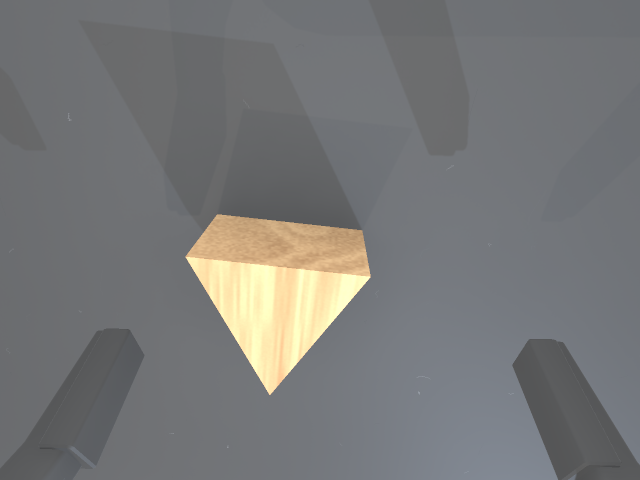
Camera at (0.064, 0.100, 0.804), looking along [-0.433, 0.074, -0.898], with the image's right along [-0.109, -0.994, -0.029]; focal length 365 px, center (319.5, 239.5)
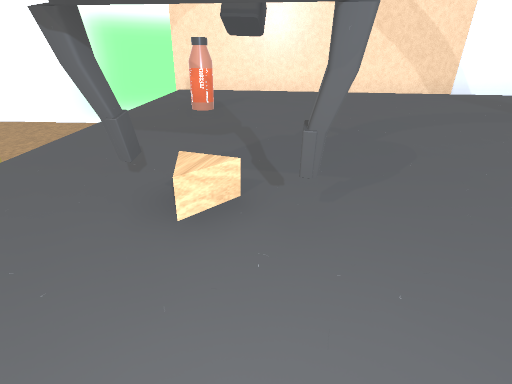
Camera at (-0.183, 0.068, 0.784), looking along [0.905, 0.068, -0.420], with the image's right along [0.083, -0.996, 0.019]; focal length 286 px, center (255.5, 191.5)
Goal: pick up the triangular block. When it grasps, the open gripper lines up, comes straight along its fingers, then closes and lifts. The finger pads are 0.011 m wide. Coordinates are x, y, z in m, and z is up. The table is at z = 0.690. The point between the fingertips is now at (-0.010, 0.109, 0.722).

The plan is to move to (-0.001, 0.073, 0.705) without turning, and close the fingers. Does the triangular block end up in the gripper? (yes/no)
no

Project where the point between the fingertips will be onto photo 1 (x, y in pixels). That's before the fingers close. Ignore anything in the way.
(436, 279)

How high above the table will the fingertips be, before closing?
0.015 m

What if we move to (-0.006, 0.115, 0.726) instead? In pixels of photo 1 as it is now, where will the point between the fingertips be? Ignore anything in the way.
(300, 348)

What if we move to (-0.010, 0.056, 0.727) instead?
(523, 348)

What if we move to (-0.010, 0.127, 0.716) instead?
(267, 337)

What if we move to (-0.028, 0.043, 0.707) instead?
(528, 345)
